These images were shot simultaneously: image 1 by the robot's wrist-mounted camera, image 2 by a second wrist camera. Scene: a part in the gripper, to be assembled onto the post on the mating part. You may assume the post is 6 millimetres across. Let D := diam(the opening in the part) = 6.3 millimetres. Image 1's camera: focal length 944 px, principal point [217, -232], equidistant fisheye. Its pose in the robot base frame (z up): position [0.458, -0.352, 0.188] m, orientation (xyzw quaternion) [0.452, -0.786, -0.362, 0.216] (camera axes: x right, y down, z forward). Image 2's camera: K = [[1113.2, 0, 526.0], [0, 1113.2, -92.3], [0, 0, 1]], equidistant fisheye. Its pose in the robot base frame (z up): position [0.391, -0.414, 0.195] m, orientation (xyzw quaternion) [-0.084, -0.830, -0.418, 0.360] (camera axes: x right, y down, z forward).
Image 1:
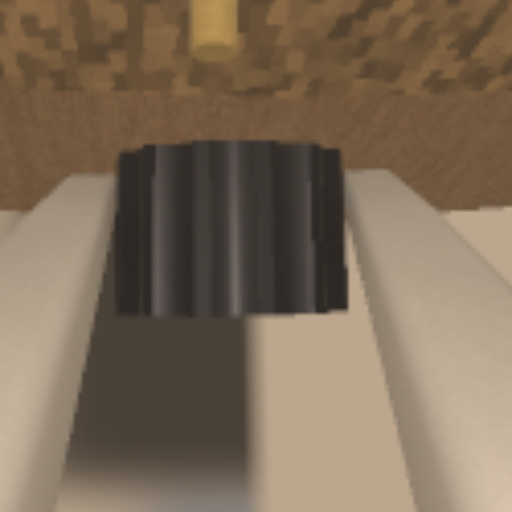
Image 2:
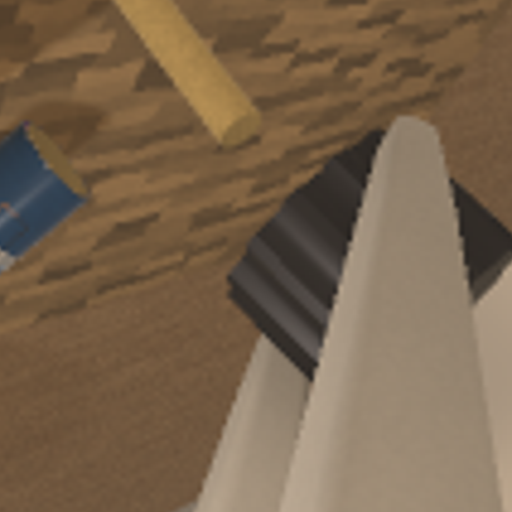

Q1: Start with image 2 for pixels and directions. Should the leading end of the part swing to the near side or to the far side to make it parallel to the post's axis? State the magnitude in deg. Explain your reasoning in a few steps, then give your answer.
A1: Leading end at [314, 213]
10 mm back along its center line: [378, 276]
If it were straight, that would be at [371, 280]
The difference has a component of 2.2 px to the far side
At about 2.28 px/mm, that's 2.2 / 2.28 = 1.0 mm
Its tail end leans asin(1.0 / 10) = 6° that way, so its leading end points to the near side
Answer: Far side, 6°
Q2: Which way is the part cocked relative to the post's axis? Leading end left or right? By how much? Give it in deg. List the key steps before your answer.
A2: Leading end at [314, 213]
10 mm back along its center line: [378, 276]
If it were straight, that would be at [371, 280]
The difference has a component of 8.7 px right
At about 9.07 px/mm, that's 8.7 / 9.07 = 1.0 mm
Its tail end leans asin(1.0 / 10) = 6° that way, so its leading end points left
Answer: Left, 6°
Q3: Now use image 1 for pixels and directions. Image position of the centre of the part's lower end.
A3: [229, 158]
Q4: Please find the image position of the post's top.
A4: [214, 52]
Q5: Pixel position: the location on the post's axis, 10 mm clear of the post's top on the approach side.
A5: [215, 127]
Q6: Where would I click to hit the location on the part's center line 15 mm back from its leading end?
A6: [231, 282]
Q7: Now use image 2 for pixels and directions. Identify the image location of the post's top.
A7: [241, 130]
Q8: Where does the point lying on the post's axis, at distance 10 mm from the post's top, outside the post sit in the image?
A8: [291, 192]
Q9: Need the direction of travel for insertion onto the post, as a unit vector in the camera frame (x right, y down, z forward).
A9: [-0.67, -0.63, 0.39]
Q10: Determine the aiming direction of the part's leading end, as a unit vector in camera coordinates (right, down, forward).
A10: [-0.74, -0.62, 0.27]
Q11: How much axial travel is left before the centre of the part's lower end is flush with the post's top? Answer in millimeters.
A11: 14.3 mm
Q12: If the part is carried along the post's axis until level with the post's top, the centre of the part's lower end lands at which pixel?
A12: [241, 122]
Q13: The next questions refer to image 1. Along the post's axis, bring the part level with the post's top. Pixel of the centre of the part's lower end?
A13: [227, 50]
